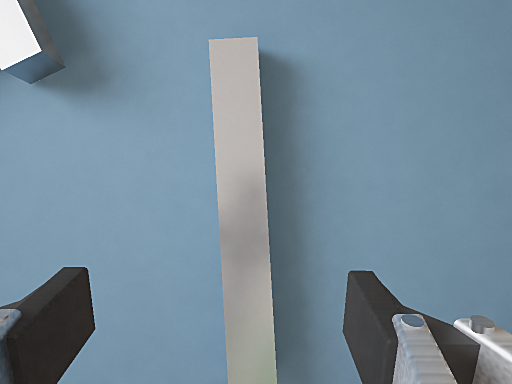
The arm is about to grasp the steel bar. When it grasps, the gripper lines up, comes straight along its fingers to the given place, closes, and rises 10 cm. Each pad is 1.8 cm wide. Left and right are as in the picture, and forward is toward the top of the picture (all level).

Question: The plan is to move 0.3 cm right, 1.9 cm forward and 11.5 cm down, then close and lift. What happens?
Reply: It's held firmly, and lifts cleanly.
